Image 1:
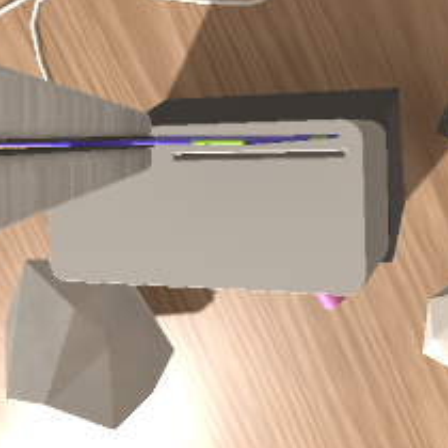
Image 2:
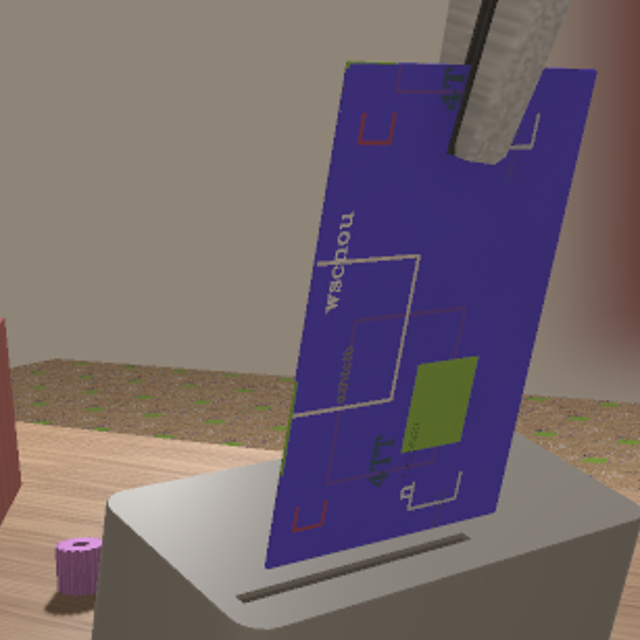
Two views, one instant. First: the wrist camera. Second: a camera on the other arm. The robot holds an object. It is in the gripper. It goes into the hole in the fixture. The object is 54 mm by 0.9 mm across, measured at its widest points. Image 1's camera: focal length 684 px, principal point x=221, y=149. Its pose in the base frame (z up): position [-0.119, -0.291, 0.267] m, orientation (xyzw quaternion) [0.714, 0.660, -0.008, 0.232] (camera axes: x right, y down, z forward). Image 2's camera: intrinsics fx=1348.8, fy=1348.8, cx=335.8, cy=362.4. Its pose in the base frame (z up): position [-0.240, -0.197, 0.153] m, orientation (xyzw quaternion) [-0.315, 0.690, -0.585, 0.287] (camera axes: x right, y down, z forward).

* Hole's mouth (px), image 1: x=255, y=155
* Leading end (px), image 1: x=247, y=136
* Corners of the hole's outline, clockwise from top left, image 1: x=176, y=154, x=341, y=150, x=341, y=156, x=176, y=158
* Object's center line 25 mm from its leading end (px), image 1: x=217, y=138
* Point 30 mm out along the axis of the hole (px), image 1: x=222, y=159
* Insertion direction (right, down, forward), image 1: [0.34, -0.03, 0.94]
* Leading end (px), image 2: x=387, y=538
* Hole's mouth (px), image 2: x=361, y=565
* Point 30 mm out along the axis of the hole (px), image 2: x=388, y=421
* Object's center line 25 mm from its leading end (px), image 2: x=412, y=414
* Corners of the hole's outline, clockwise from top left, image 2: x=243, y=595, x=459, y=535, x=464, y=539, x=248, y=600
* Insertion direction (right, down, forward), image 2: [-0.16, 0.92, 0.37]
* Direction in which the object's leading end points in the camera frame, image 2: [-0.16, 0.92, 0.37]
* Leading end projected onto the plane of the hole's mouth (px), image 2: x=378, y=581
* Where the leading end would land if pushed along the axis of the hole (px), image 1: x=256, y=136

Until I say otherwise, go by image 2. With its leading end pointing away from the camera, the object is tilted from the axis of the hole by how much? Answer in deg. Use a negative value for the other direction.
0

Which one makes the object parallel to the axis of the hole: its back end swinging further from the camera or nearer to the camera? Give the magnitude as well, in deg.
0 degrees

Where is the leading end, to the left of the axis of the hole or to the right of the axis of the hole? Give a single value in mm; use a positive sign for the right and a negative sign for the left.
+4

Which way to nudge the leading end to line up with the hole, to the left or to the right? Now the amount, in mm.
4 mm left

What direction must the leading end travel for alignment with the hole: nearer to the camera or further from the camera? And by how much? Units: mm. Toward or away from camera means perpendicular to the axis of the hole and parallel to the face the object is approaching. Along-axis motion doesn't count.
4 mm further

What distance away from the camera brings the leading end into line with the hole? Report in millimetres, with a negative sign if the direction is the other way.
+4

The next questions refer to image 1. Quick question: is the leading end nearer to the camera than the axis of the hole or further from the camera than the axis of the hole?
Nearer
